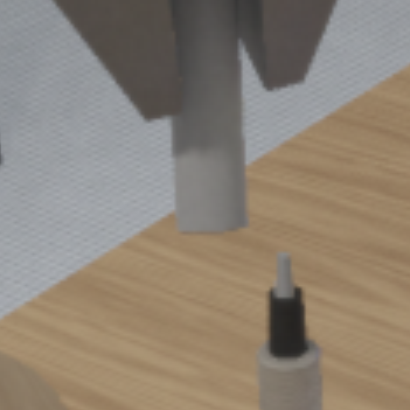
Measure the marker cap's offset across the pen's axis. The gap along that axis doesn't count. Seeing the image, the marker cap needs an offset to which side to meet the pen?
The right

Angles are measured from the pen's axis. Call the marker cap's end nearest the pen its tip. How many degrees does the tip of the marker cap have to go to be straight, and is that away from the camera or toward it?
21°, away from the camera

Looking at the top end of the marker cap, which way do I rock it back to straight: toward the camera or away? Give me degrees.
Toward the camera, 21°

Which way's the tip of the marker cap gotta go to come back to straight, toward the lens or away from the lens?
Away

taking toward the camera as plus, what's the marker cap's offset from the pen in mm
-5.3 mm

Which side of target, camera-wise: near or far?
Far.
